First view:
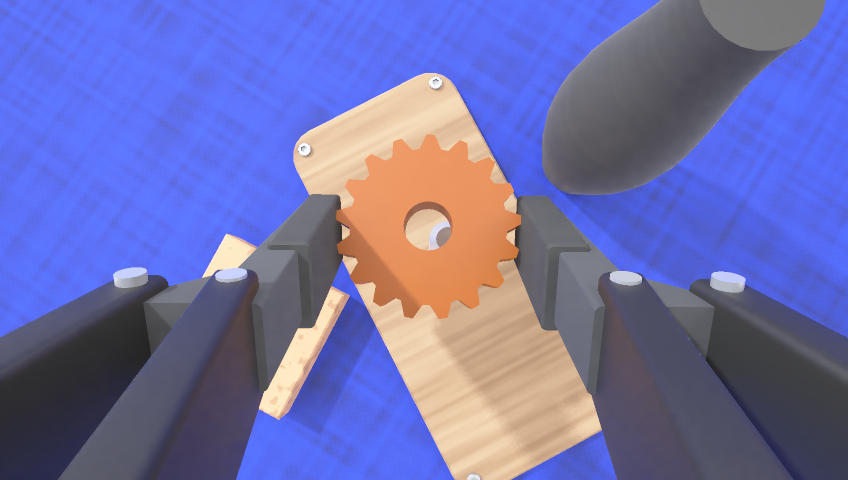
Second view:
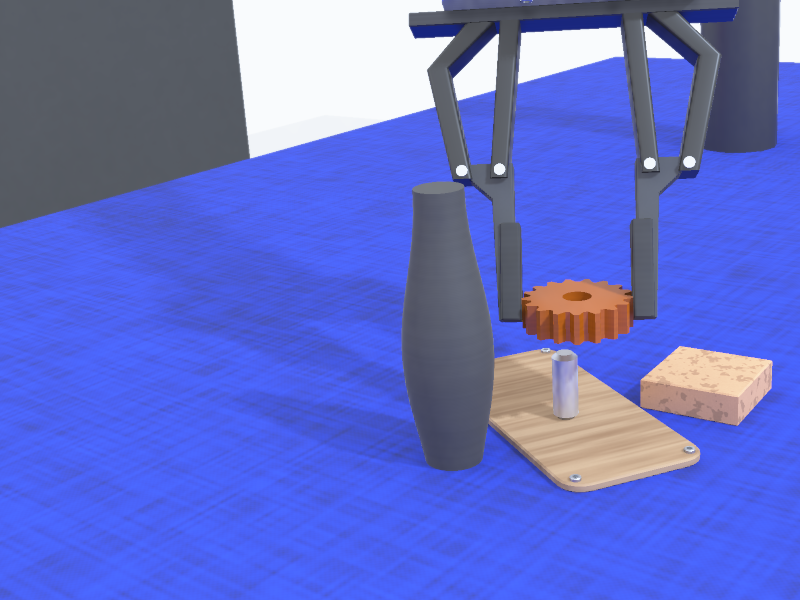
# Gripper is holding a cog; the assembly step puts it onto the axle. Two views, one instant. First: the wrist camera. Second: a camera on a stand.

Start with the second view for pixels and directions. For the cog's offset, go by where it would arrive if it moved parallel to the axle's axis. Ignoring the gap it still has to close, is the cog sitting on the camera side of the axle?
Yes

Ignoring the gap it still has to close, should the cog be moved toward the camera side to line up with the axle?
No

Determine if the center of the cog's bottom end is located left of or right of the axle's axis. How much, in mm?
5.5 mm right

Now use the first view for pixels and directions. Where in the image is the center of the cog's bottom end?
(428,231)

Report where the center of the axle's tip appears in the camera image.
(448,238)

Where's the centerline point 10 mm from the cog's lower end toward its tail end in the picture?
(428,226)

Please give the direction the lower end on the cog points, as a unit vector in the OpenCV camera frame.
[0.01, 0.10, 1.00]

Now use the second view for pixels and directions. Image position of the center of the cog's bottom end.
(577,324)

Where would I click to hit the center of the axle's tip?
(564,352)

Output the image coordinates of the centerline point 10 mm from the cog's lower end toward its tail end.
(577,301)

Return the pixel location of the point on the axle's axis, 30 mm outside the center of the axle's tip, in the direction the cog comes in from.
(562,281)

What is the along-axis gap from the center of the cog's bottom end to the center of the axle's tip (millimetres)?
11.9

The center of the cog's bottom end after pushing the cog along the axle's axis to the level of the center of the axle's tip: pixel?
(578,352)

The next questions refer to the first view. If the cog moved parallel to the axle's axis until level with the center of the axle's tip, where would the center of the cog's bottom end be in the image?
(428,236)
